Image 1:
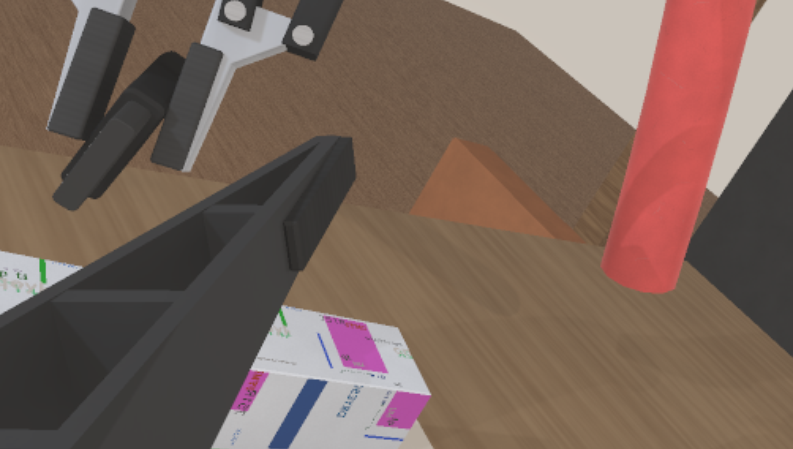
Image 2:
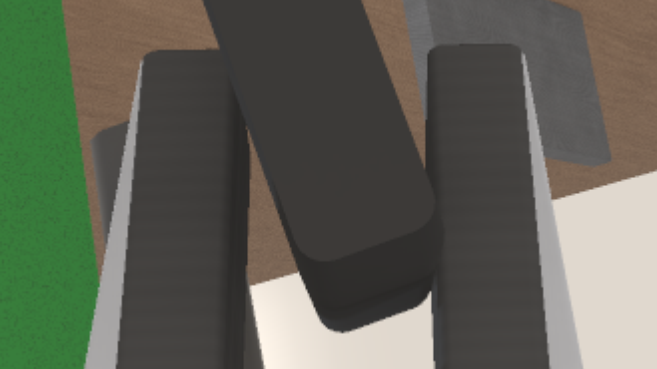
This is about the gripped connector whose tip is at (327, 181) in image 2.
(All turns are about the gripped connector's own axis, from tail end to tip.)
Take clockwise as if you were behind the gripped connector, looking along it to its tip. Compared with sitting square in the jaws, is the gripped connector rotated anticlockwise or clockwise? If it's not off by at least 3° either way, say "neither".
anticlockwise

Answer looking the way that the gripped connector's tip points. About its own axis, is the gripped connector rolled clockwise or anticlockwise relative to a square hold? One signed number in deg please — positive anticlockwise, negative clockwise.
19
